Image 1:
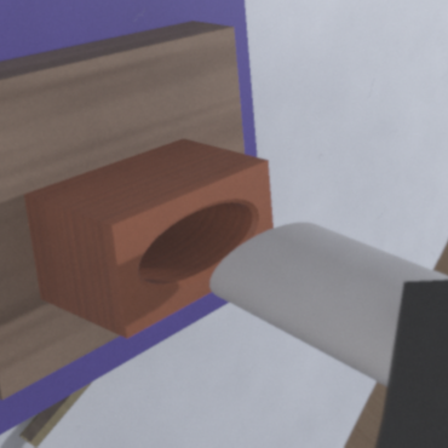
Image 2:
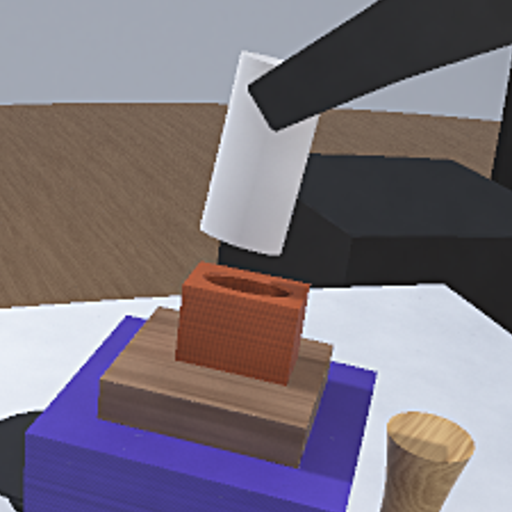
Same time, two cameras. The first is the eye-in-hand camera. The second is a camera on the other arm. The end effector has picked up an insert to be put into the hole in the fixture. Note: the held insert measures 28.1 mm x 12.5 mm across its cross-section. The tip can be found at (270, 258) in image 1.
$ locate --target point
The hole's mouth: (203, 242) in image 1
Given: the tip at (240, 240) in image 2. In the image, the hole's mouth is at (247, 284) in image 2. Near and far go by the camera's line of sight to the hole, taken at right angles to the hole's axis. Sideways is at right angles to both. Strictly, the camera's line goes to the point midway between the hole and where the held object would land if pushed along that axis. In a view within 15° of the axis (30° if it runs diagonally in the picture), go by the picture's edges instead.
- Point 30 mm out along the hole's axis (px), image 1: (312, 280)
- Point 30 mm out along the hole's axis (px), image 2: (258, 198)
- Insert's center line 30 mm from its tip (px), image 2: (262, 155)
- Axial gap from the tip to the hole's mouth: 14 mm
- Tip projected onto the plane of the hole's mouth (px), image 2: (235, 279)
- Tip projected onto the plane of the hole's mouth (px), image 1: (221, 242)
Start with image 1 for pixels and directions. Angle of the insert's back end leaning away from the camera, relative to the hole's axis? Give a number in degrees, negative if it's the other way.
-7
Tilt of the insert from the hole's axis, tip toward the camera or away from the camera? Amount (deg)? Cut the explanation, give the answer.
Away, 7°
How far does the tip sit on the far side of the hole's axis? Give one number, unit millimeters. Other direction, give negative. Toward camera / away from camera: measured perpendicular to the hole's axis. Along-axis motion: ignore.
5
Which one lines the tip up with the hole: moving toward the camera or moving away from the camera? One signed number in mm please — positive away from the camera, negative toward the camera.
-5
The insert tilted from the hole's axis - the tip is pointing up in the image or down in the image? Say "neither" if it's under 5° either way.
neither
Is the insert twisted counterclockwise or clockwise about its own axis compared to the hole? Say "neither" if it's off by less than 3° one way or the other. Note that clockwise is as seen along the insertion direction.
neither
